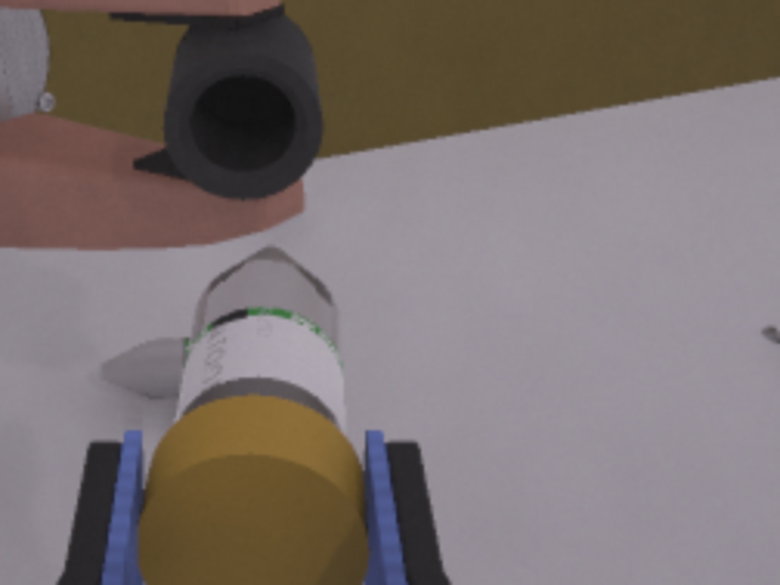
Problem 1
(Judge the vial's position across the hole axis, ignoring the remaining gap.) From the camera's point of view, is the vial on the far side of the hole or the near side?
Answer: The near side
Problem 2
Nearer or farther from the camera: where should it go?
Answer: farther
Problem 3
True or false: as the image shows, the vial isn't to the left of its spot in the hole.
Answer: True
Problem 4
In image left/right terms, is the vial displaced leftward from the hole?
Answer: No
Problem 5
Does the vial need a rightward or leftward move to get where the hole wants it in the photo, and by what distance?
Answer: Leftward, 4 mm
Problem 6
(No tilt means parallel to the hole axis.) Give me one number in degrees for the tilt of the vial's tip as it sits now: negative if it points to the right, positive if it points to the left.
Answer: -3°
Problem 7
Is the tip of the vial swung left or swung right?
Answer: It's swung right.
